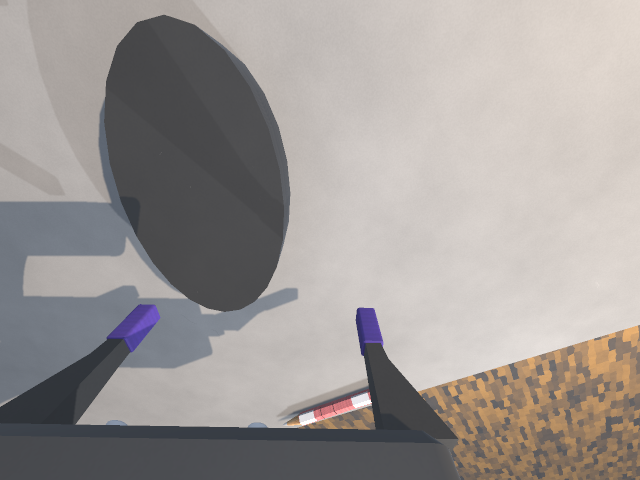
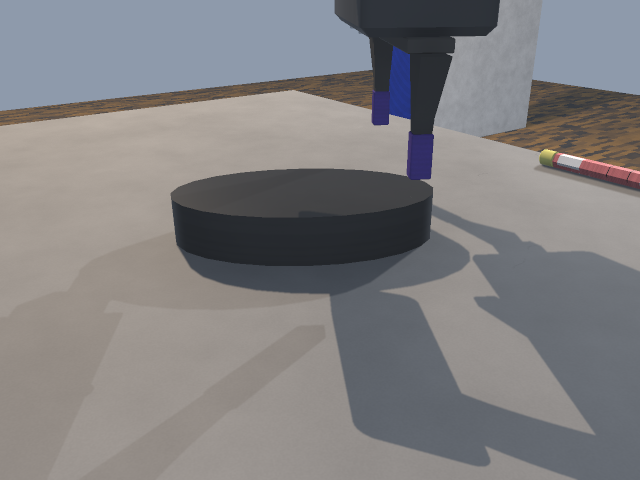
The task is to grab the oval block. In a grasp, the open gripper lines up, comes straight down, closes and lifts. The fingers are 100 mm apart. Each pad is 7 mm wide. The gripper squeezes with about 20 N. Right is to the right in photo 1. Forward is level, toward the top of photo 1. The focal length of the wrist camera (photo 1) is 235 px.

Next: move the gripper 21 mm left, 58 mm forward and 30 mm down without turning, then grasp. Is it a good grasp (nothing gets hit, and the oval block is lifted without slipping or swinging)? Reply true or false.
true

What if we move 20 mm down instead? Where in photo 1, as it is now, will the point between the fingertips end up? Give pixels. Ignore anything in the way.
[265, 287]

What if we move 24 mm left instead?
[209, 312]

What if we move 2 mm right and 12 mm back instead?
[263, 330]
